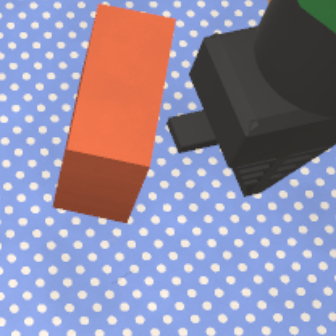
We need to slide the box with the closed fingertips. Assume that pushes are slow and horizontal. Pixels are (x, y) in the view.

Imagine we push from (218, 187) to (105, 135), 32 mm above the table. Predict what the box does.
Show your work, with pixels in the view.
In the view, it goes mostly left.
The center of mass is at (112, 115).
The push's line passes below the center of mass.
Pushing left, below the center of mass, turns it clockwise.
Answer: It slides, and turns clockwise by about 40° (seen from above).
